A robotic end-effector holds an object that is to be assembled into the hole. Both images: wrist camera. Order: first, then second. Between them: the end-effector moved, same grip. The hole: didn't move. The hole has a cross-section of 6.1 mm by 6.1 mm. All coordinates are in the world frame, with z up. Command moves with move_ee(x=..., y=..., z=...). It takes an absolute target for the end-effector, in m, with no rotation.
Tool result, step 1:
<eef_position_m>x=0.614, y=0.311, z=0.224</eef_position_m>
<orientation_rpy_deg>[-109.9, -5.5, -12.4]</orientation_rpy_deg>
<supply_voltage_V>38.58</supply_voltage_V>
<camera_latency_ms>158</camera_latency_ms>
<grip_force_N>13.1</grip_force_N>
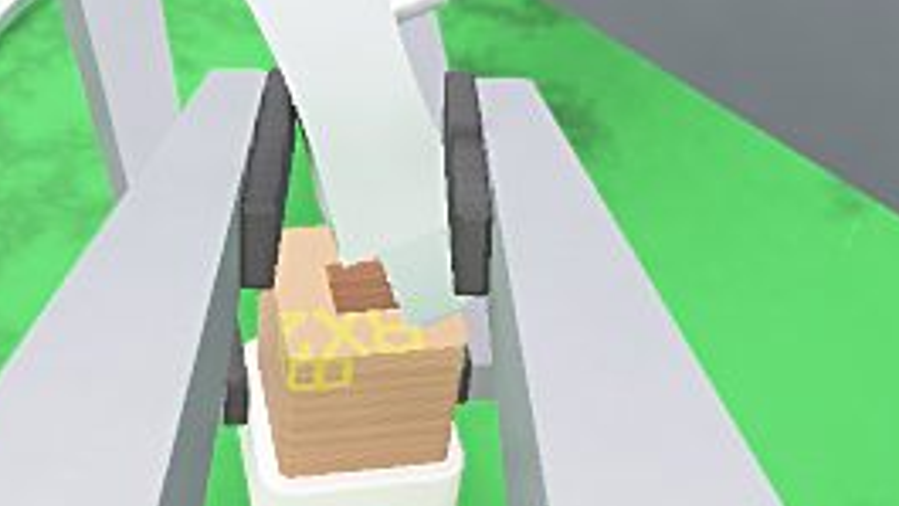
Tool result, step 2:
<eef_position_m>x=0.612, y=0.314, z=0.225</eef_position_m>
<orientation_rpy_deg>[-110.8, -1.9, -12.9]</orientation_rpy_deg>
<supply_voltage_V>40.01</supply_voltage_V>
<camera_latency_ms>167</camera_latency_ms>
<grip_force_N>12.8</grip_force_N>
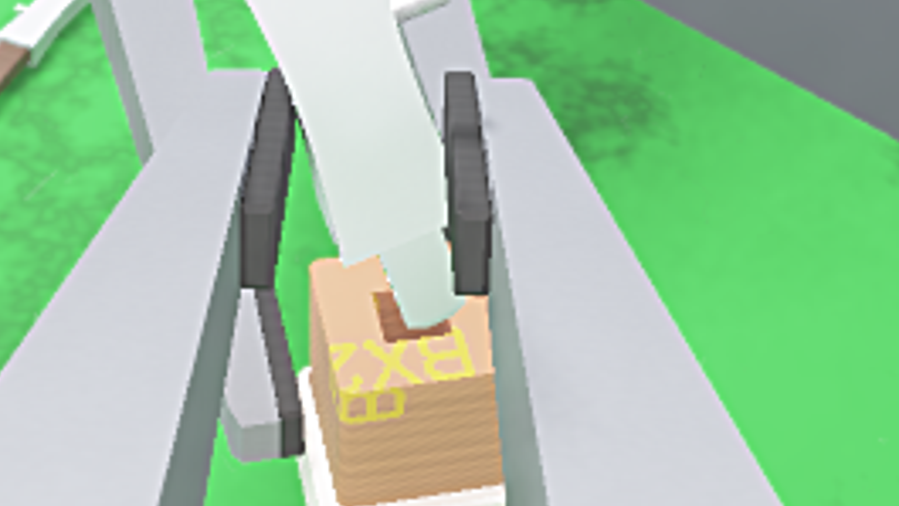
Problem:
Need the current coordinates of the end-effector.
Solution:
x=0.612, y=0.314, z=0.225
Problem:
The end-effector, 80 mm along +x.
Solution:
move_ee(x=0.692, y=0.314, z=0.225)
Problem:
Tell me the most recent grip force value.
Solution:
12.8 N
